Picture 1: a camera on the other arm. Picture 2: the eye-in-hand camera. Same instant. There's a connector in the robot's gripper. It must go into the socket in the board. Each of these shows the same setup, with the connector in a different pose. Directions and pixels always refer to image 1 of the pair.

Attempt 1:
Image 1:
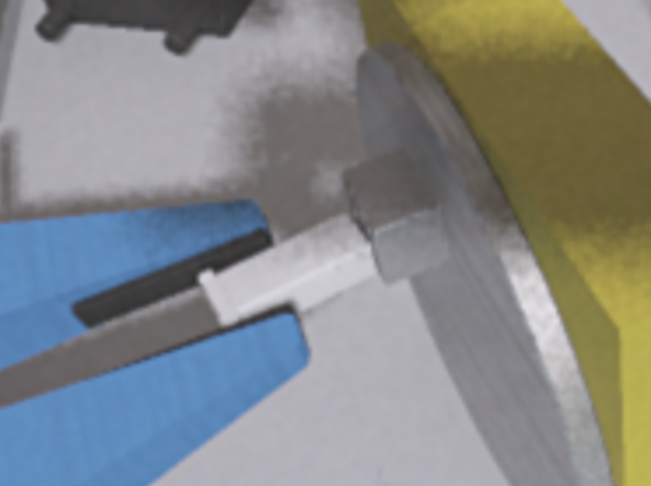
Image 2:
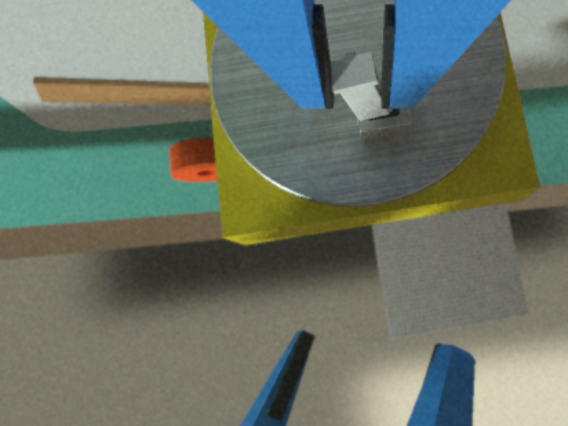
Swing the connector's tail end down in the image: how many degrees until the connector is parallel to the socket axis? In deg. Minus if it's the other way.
-5
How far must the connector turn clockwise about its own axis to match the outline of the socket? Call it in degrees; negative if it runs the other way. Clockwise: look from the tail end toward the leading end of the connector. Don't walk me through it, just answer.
1
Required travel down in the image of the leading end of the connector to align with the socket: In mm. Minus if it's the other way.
-1.7
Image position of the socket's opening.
(362,229)
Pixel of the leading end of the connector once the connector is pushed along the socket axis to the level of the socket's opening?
(367,239)
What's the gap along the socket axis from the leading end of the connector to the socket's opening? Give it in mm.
0.9 mm

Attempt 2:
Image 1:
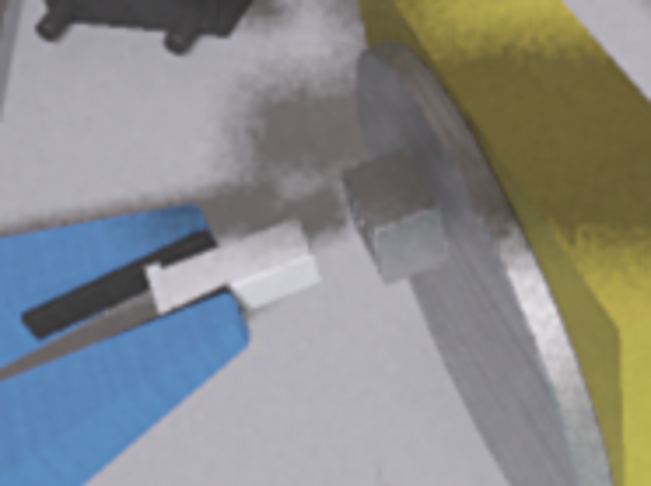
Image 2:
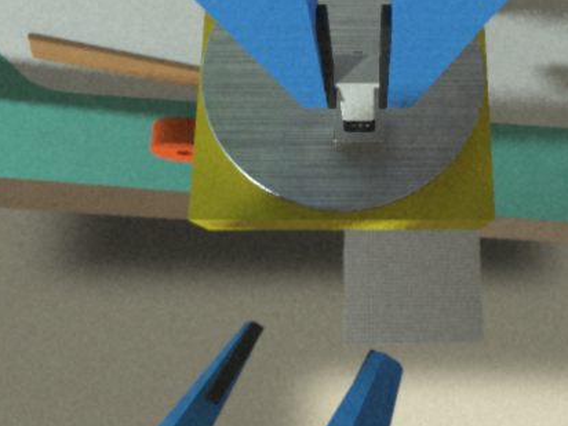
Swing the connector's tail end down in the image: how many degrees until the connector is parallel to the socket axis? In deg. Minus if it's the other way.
0
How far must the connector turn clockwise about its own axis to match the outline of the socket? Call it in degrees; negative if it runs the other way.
0
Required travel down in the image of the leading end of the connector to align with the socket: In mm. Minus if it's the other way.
0.0
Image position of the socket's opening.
(362,229)
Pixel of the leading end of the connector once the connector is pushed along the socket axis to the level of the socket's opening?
(362,229)
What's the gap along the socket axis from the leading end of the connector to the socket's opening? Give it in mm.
8.3 mm
